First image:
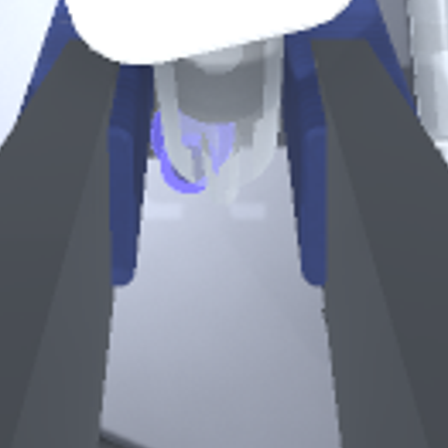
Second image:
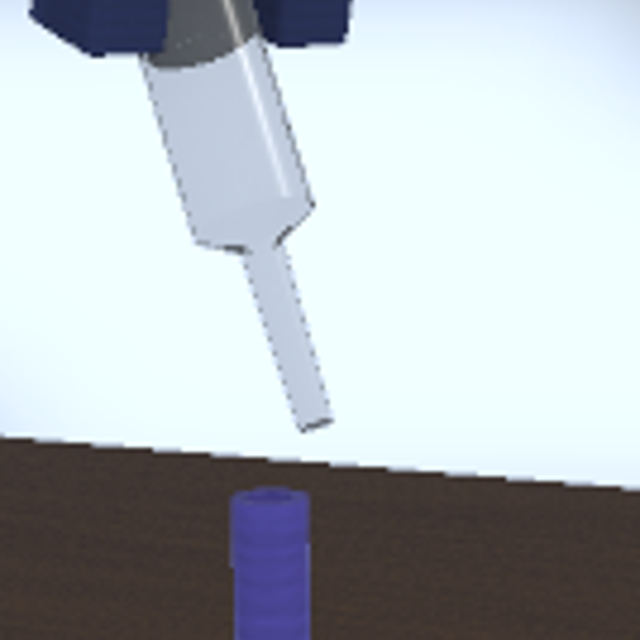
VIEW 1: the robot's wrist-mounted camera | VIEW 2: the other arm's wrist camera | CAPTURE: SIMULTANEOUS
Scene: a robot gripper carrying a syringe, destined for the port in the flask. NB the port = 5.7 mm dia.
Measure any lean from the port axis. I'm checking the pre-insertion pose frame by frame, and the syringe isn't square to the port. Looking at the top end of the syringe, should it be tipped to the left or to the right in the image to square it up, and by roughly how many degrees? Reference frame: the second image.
To the right, about 16°

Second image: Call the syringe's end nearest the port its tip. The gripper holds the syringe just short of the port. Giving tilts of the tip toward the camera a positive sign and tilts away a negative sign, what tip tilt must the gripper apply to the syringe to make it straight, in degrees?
-23°

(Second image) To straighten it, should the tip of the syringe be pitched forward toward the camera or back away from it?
The tip should be pitched back away from the camera.

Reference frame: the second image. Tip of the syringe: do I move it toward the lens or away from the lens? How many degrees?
Away from the lens, 23°

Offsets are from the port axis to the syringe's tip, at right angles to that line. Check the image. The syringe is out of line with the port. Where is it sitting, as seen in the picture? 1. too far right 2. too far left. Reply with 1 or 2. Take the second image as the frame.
1

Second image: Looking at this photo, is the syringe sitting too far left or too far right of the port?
It's sitting too far right.
